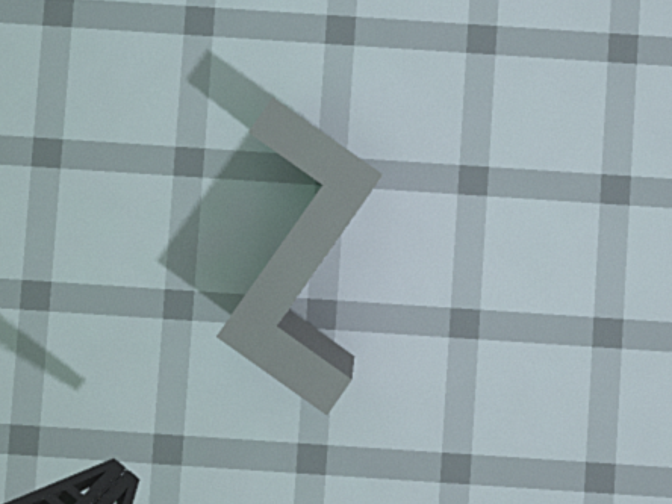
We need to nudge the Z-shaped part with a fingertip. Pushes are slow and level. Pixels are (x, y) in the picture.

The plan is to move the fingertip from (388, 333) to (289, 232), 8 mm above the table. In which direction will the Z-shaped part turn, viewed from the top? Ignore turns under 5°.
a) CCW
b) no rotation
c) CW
b
